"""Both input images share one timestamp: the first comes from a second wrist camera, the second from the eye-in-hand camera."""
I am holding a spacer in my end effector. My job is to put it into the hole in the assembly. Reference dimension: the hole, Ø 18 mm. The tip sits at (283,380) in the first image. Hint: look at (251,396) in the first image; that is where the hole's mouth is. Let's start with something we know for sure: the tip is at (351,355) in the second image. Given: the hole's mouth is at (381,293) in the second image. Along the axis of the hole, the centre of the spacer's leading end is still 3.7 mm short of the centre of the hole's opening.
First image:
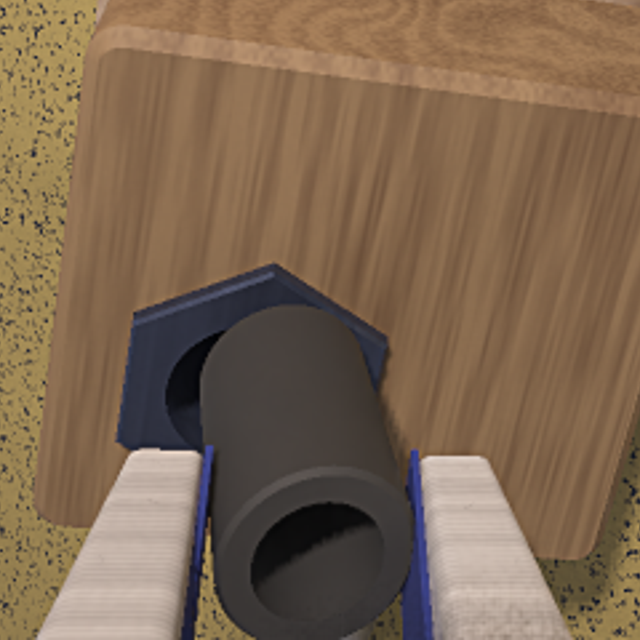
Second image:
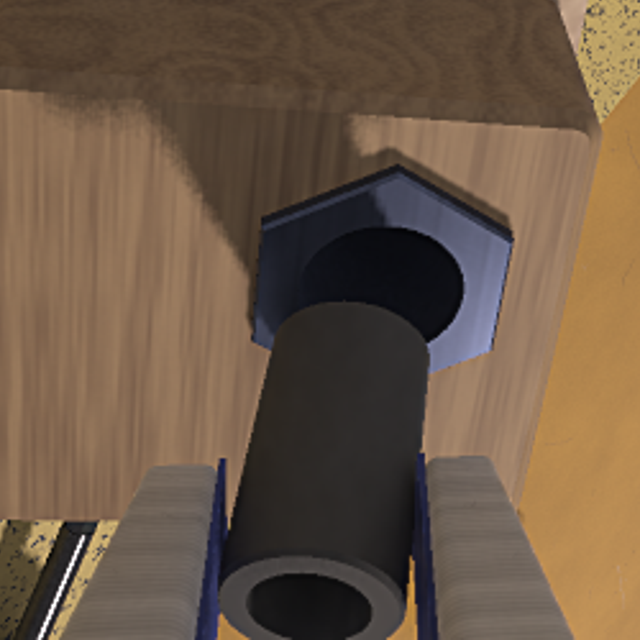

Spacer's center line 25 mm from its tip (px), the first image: (315,548)
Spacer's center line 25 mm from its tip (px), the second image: (312,590)
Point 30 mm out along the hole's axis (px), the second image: (390,536)
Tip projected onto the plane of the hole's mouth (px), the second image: (351,331)
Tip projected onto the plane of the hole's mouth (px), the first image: (284,356)

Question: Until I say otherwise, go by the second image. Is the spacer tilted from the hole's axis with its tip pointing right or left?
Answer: Right

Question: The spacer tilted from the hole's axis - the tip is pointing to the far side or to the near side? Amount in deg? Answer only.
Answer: Near side, 7.4°

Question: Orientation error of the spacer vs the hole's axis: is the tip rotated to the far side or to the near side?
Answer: Near side

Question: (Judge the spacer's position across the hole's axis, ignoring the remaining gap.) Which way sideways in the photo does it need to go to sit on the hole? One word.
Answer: right

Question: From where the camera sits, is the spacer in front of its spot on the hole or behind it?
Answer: behind

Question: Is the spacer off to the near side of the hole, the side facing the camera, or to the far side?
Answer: far
